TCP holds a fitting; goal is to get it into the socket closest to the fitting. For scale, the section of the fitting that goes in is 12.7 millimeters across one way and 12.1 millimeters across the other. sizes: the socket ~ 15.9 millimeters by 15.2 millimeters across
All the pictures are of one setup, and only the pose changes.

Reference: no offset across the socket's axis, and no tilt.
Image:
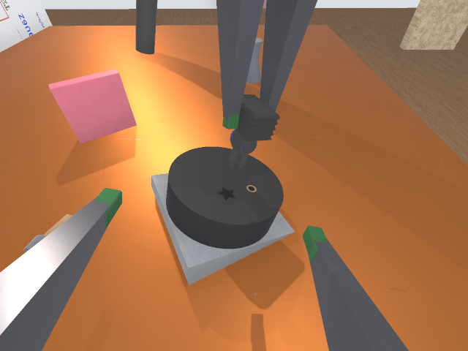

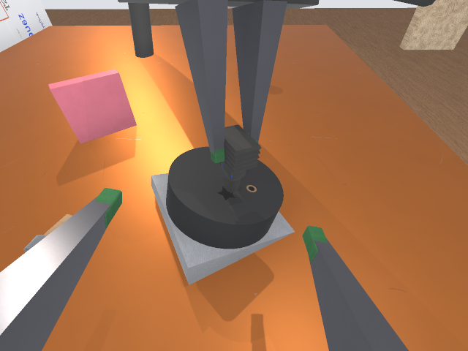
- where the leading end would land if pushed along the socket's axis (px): (230, 193)

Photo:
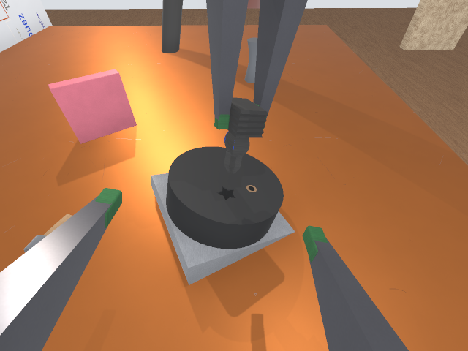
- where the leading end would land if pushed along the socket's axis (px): (224, 194)
